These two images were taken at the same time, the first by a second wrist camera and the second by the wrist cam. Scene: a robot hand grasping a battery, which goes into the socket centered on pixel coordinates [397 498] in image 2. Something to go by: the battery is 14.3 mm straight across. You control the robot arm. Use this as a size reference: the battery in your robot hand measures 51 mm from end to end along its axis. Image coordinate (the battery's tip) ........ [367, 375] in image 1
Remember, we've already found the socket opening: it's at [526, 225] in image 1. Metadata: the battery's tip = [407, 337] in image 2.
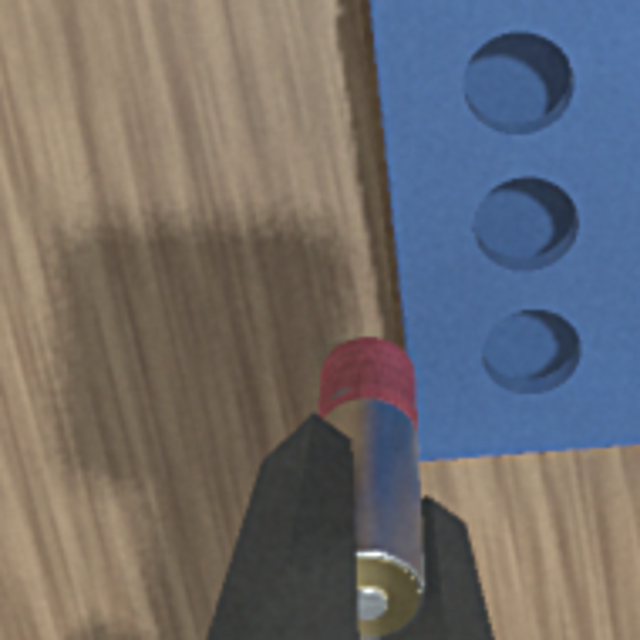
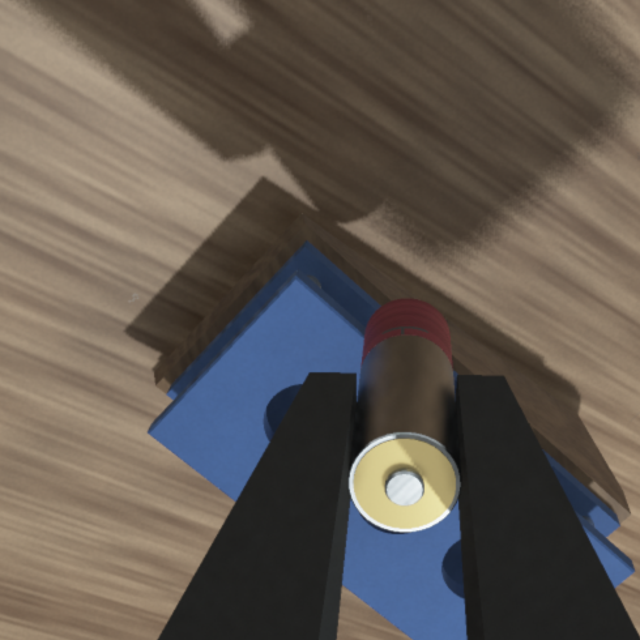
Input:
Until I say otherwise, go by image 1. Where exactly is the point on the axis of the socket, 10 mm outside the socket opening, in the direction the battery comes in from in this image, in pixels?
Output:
[533, 257]

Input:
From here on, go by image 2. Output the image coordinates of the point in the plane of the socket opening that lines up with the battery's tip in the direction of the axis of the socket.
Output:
[407, 329]

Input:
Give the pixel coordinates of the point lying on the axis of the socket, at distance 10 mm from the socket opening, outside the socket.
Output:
[396, 527]

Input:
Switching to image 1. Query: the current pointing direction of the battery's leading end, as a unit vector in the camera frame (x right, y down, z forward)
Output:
[0.02, -0.60, 0.80]

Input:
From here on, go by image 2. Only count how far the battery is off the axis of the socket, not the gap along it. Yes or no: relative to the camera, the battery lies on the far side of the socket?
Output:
No

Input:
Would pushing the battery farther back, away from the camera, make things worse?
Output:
No

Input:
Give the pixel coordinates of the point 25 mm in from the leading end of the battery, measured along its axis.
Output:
[406, 400]

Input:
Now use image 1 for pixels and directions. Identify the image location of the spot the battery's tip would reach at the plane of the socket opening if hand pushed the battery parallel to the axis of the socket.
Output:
[367, 361]

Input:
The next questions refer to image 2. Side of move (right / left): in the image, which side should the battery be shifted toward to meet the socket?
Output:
Left

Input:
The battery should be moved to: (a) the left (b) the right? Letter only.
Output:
a

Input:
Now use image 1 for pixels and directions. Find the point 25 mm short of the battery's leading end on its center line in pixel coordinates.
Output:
[367, 475]

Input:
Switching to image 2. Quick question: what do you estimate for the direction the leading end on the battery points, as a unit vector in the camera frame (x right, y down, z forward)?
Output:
[0.01, -0.41, 0.91]

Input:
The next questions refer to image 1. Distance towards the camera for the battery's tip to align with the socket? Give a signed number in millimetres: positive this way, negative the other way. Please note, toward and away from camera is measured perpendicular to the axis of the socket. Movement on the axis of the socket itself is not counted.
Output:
21.0

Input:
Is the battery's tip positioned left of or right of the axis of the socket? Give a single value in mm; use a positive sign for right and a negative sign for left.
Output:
-25.5

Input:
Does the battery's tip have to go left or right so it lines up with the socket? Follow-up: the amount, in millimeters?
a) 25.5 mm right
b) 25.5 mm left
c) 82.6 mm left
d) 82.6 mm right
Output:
a
